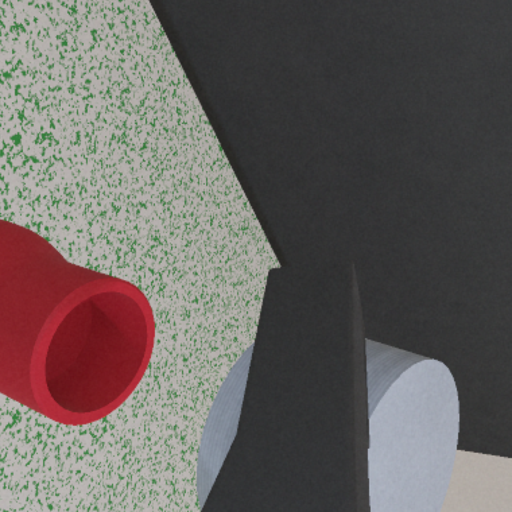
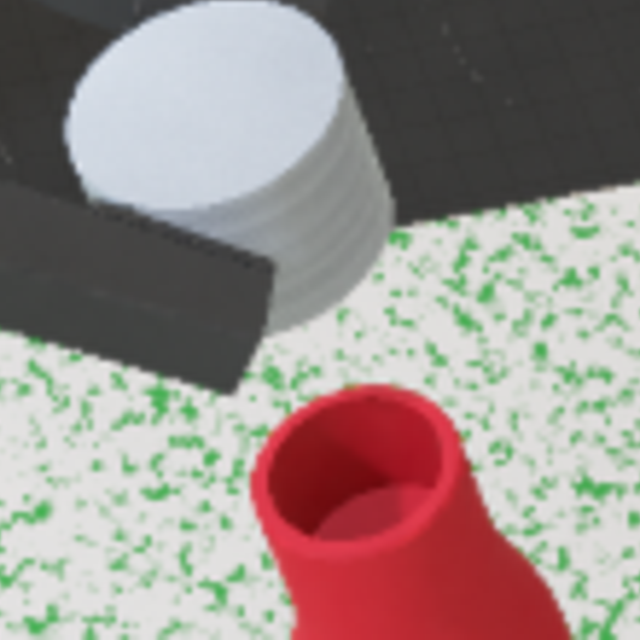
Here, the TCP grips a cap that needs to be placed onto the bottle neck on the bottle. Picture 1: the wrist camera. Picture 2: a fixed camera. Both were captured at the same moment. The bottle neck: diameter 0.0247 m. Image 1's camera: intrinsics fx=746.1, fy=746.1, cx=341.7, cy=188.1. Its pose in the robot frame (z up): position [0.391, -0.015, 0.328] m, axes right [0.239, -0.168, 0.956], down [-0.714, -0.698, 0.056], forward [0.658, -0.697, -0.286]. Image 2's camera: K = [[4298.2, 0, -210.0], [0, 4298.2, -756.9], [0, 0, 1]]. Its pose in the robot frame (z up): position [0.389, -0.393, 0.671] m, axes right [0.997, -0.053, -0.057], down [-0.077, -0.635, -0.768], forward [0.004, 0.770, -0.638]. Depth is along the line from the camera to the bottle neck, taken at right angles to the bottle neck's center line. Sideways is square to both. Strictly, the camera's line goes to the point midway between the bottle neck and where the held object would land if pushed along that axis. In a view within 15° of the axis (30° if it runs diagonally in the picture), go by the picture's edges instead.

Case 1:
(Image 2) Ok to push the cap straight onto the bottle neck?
Yes. It's lined up and straight, so guide it straight on.
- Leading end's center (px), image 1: [274, 427]
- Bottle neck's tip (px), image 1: [99, 351]
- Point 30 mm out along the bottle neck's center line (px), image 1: [234, 407]
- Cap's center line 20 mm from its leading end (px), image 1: [400, 479]
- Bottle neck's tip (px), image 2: [354, 467]
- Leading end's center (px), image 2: [257, 235]
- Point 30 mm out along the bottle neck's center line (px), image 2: [281, 284]
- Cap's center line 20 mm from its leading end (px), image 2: [204, 104]
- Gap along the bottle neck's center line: 37.9 mm
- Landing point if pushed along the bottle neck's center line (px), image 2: [350, 468]
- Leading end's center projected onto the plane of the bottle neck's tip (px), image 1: [97, 353]
